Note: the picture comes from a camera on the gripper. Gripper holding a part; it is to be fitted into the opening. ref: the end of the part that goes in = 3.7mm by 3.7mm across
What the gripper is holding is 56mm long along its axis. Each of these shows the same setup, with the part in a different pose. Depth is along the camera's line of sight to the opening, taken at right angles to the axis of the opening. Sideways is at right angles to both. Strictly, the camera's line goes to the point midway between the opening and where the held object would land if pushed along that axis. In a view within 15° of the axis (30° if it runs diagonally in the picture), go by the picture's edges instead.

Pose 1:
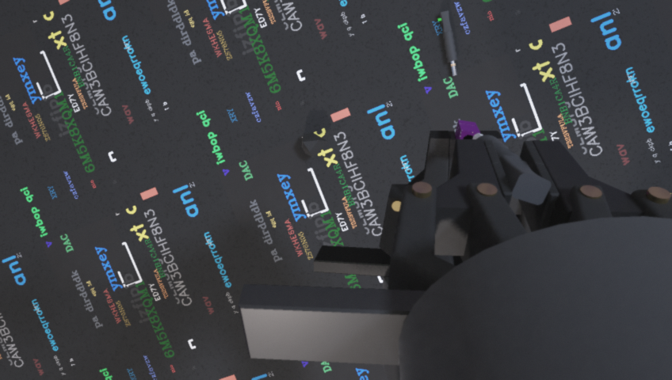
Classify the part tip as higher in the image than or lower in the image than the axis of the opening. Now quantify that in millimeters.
higher, 2.4 mm
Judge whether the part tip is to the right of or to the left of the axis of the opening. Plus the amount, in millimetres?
right, 2.4 mm
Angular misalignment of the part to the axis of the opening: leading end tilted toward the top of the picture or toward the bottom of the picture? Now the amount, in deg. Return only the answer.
up, 1 deg
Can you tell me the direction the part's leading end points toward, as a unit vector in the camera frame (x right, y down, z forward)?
[0.07, -0.32, 0.95]

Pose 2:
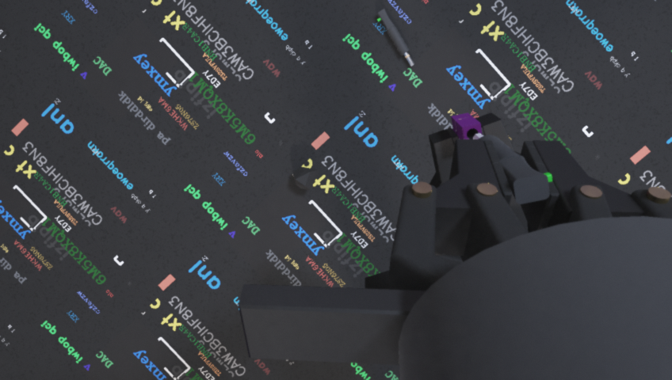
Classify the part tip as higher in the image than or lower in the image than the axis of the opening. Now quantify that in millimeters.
higher, 0.8 mm
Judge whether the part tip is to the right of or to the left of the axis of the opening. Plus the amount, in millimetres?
left, 0.5 mm
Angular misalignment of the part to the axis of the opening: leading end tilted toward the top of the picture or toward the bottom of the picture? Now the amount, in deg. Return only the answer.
0 deg
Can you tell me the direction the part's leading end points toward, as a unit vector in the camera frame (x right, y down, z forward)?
[0.07, -0.32, 0.95]

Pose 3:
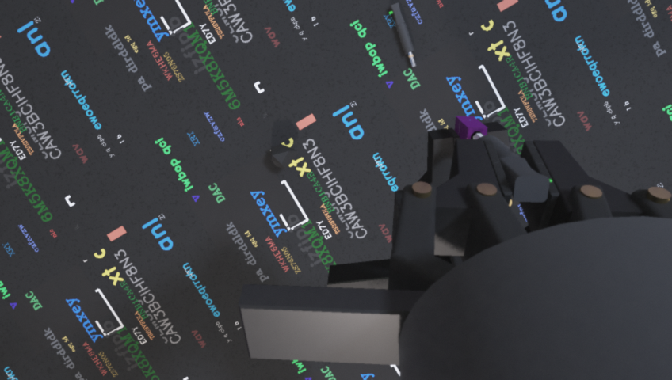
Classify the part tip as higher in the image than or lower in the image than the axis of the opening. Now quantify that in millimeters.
0.0 mm
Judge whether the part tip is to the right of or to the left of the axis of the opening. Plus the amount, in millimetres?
0.0 mm
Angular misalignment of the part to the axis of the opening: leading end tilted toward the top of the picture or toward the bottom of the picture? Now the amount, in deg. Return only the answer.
0 deg
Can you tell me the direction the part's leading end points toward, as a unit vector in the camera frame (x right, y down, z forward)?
[0.07, -0.32, 0.95]

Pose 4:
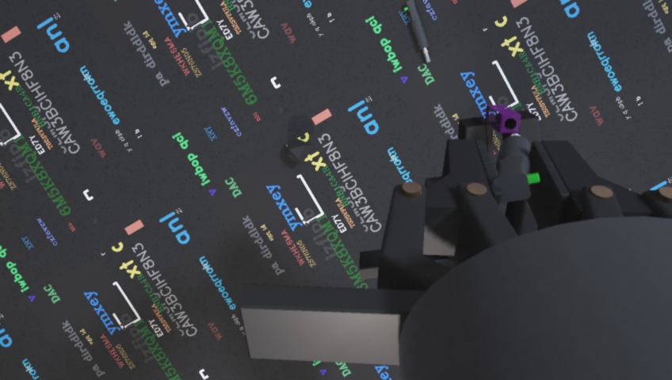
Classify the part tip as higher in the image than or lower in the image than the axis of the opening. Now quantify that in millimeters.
lower, 3.0 mm
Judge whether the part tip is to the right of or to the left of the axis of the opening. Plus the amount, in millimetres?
left, 1.4 mm
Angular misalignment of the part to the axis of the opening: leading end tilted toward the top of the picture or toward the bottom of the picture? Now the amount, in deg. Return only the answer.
up, 1 deg
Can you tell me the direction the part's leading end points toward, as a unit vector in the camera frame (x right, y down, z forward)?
[0.37, -0.31, 0.88]

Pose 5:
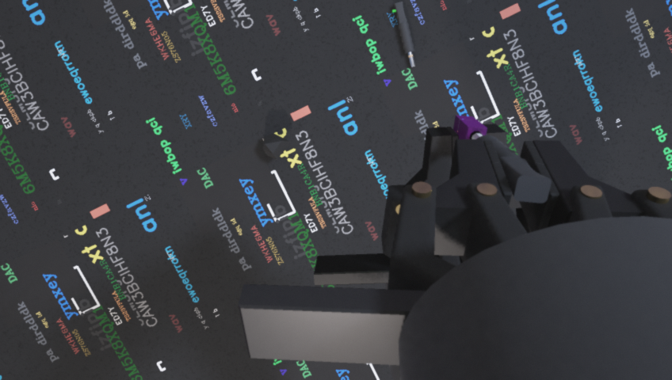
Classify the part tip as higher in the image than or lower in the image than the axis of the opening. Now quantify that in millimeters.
lower, 0.1 mm
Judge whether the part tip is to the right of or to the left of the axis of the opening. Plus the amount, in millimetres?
0.0 mm
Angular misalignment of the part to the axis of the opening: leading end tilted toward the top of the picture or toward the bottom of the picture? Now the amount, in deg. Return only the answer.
0 deg
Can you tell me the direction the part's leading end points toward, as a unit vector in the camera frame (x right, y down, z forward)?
[0.06, -0.32, 0.95]

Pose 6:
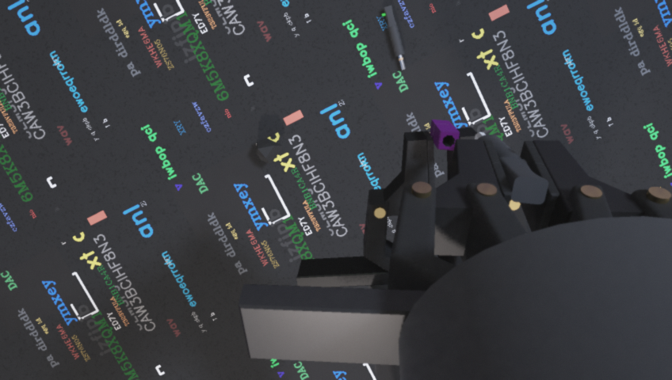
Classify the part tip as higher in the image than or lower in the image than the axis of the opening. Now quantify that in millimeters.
higher, 2.5 mm
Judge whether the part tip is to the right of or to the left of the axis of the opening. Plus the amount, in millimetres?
right, 9.9 mm
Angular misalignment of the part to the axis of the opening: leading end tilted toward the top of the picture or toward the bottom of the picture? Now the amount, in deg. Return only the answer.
up, 1 deg
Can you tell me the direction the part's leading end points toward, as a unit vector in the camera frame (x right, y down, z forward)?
[0.09, -0.33, 0.94]

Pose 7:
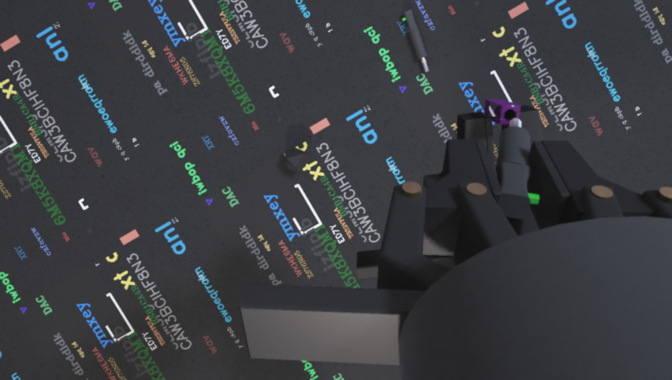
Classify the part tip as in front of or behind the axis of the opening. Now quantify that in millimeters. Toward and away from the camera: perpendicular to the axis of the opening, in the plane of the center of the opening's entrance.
in front, 0.3 mm
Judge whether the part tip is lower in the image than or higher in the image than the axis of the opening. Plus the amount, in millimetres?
lower, 1.8 mm
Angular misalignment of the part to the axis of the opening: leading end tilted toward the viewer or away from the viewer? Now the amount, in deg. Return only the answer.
away, 9 deg
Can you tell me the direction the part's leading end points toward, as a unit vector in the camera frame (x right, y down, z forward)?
[0.34, -0.48, 0.81]

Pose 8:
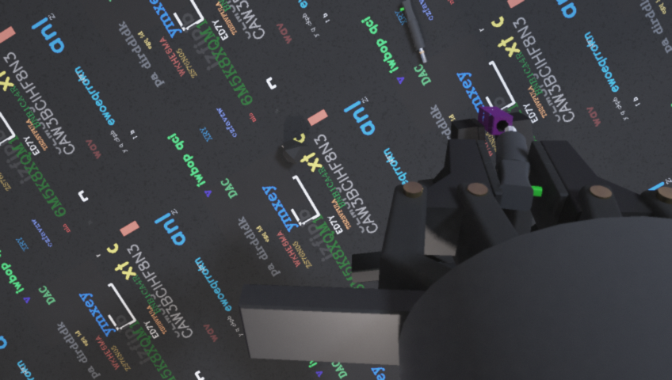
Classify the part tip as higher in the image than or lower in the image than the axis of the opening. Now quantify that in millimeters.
0.0 mm
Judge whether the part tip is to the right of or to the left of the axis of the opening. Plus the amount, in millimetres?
right, 0.2 mm
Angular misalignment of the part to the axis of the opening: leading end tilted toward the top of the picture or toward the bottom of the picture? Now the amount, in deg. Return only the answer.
up, 6 deg
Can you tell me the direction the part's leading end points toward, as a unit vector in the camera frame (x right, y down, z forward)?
[0.31, -0.39, 0.86]
